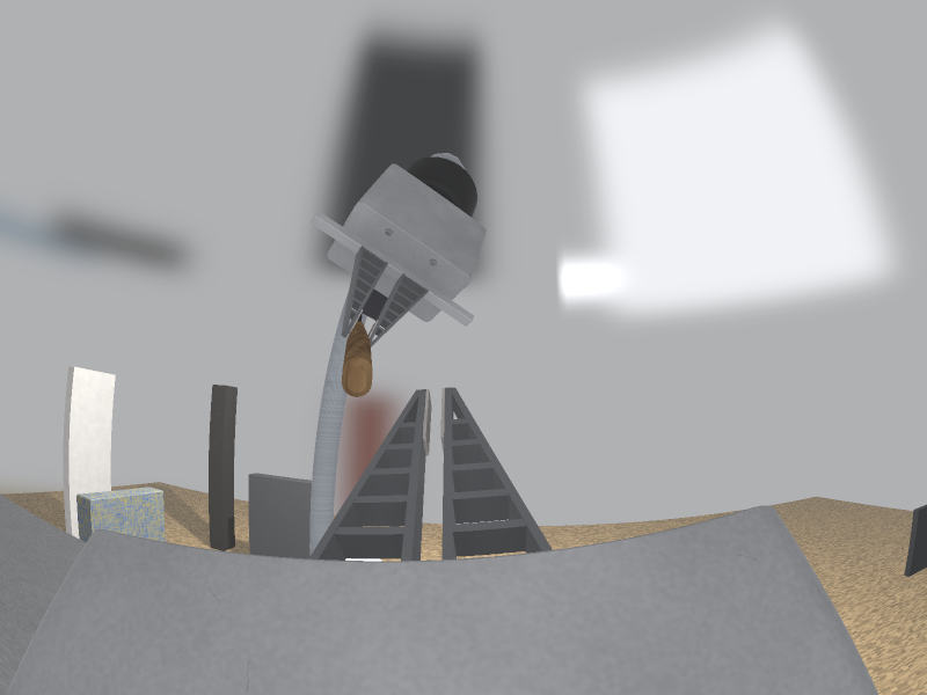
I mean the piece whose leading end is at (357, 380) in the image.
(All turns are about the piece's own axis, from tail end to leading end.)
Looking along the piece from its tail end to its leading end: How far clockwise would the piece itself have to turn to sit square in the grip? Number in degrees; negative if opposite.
-28
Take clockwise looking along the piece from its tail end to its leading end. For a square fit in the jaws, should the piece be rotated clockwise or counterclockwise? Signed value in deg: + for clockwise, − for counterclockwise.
-28
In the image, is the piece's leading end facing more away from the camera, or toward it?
toward
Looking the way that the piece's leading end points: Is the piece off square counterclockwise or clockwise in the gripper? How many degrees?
clockwise, 28 degrees
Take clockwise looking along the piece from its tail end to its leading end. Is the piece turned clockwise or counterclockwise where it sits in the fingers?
clockwise
